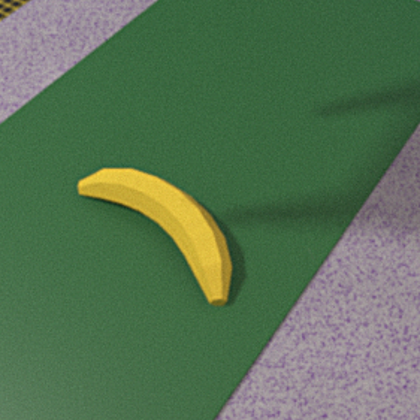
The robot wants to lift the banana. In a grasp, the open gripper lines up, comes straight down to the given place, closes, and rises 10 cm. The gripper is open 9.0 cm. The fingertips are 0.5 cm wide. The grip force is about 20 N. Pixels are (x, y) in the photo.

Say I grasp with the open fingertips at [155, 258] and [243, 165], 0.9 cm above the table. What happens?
It's held firmly, and lifts cleanly.
